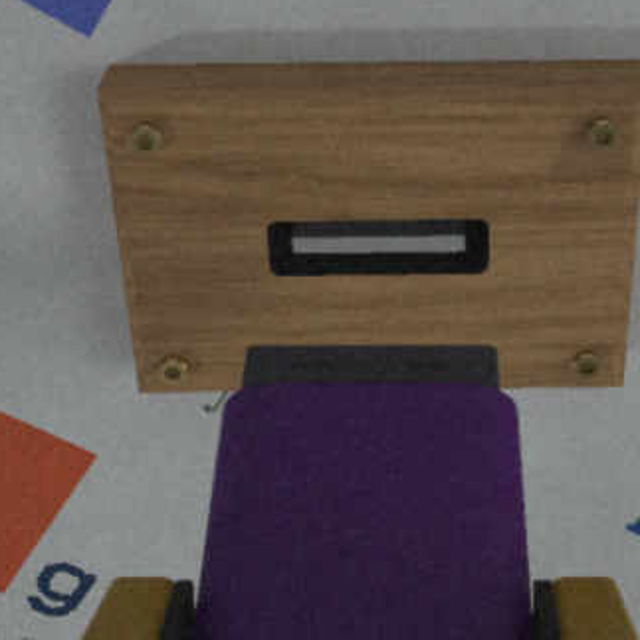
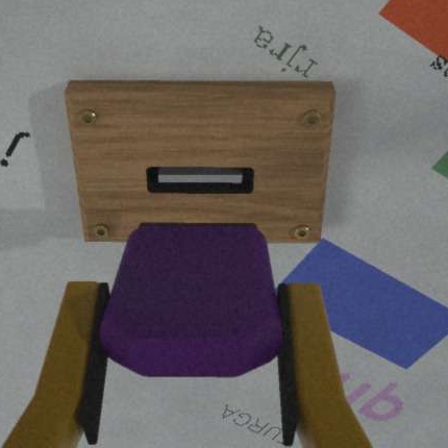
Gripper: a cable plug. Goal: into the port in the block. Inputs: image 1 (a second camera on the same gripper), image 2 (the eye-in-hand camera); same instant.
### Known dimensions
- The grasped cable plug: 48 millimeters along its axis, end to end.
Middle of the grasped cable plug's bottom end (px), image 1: (372, 365)
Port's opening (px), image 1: (378, 248)
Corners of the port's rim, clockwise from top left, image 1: (266, 221), (489, 218), (488, 274), (270, 276)
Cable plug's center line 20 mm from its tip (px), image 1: (367, 531)
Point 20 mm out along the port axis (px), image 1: (375, 345)
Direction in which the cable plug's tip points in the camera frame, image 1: [0.00, -0.68, 0.74]
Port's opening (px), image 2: (200, 180)
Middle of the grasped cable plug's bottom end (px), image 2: (197, 237)
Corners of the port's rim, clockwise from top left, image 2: (145, 166), (254, 167), (253, 193), (147, 193)
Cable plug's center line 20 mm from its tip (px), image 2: (195, 277)
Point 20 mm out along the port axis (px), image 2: (197, 227)
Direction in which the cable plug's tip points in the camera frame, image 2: [0.01, -0.34, 0.94]
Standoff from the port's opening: 24 mm
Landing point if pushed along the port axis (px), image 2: (201, 180)
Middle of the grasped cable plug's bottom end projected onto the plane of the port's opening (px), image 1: (376, 247)

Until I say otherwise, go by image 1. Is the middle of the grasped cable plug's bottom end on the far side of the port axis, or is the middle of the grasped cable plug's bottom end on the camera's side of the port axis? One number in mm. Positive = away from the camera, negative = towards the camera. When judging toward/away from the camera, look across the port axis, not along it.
0

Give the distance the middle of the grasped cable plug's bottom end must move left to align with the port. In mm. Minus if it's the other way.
0

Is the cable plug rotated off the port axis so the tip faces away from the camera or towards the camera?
Towards

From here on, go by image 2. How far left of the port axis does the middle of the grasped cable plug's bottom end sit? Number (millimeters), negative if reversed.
0
